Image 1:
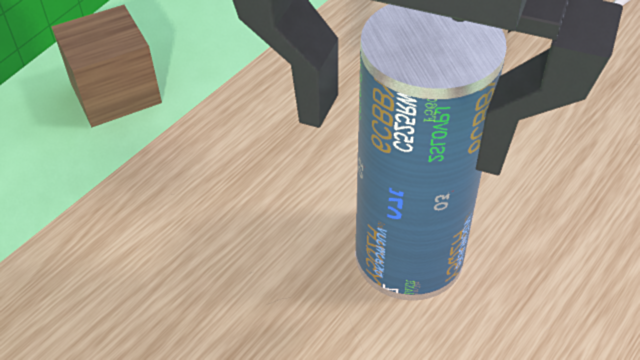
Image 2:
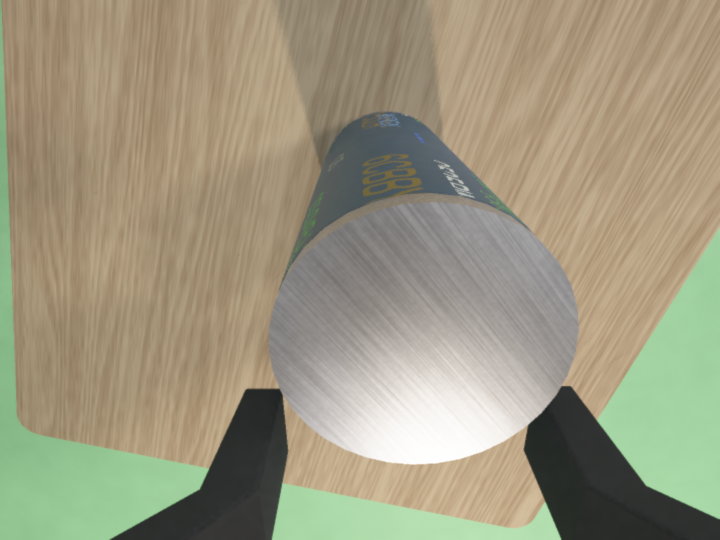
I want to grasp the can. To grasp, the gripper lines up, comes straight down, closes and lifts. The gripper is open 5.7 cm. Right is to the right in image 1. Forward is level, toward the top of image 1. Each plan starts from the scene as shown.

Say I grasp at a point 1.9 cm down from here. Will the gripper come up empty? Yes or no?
Yes

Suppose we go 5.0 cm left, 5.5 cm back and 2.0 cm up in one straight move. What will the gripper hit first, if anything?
Nothing

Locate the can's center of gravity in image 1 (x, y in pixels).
[419, 163]
